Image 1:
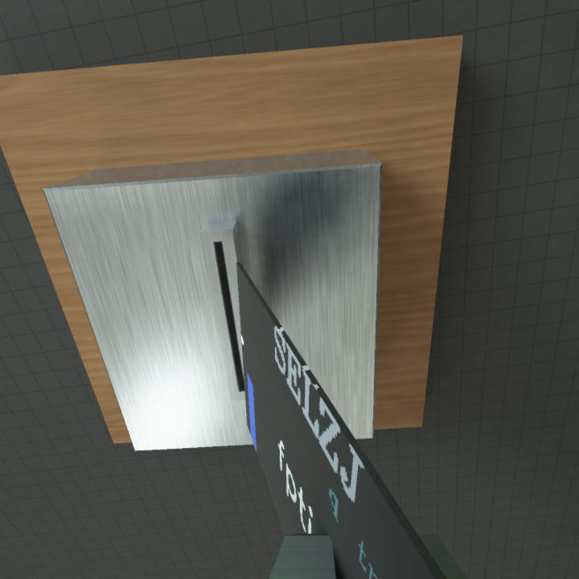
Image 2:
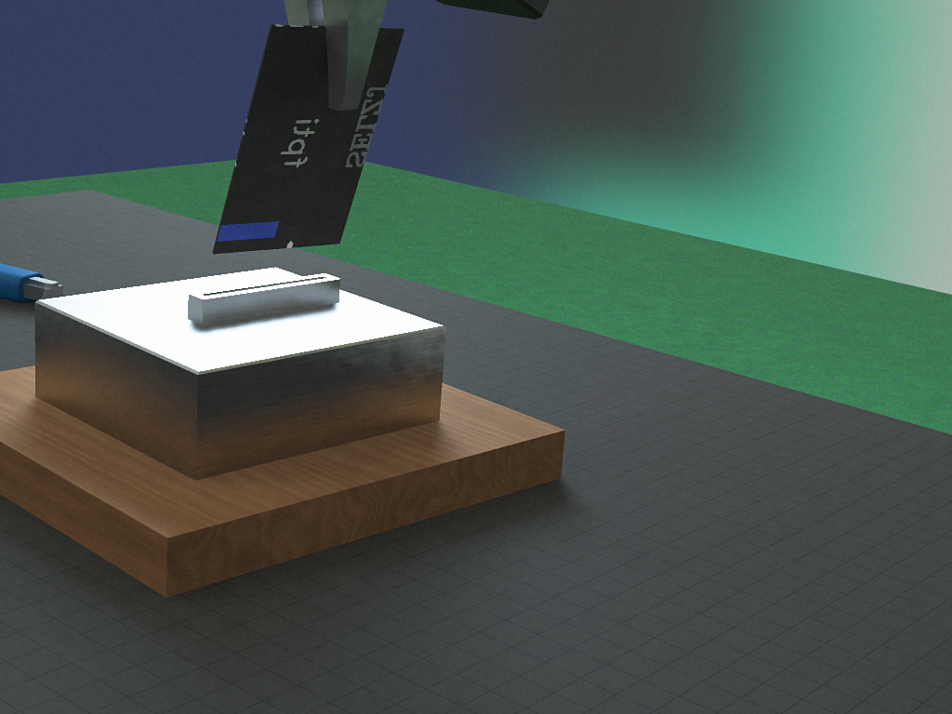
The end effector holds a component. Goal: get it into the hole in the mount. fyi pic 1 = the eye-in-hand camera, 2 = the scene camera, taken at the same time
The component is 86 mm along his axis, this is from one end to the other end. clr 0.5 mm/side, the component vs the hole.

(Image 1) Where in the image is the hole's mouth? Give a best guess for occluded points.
(231,324)
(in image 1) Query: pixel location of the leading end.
(243,351)
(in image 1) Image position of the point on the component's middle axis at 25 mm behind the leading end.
(268,410)
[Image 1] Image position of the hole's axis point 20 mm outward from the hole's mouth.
(221,363)
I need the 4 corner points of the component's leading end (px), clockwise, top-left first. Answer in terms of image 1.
(236,267), (239,266), (249,419), (246,420)
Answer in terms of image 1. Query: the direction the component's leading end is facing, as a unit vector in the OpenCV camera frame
[-0.33, -0.40, 0.86]
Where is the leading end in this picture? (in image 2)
(277,248)
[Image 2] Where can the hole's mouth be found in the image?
(266,285)
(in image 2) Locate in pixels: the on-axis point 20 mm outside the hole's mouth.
(268,231)
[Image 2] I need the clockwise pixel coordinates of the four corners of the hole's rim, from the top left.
(203,294), (322,276), (326,277), (206,295)
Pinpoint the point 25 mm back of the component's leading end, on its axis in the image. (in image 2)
(294,187)
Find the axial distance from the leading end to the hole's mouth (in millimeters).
15.0
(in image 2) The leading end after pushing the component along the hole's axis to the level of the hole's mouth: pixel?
(276,289)
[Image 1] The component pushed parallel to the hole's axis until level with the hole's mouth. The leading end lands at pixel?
(248,323)
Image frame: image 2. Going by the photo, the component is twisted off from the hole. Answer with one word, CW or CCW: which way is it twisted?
CW
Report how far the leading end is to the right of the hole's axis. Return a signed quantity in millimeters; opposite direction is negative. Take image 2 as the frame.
3.4
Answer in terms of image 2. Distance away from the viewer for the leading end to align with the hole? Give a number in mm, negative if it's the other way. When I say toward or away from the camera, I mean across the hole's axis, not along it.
4.4
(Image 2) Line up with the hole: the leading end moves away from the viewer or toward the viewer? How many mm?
4.4 mm away
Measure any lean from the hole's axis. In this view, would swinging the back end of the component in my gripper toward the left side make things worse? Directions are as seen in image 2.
No
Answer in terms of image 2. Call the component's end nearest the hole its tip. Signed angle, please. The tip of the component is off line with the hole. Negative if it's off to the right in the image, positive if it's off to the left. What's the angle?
12°
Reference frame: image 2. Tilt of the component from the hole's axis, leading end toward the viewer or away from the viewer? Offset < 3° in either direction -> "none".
away
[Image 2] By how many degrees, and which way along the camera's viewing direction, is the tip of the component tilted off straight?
16° away from the camera
